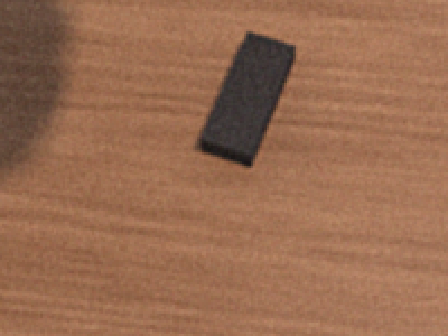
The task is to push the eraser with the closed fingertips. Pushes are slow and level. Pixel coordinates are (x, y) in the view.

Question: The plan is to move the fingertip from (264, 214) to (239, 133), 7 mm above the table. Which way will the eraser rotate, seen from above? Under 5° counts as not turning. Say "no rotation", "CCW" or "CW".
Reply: CW

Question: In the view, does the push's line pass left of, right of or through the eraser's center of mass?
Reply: Left of it

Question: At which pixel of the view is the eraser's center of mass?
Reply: (249, 98)
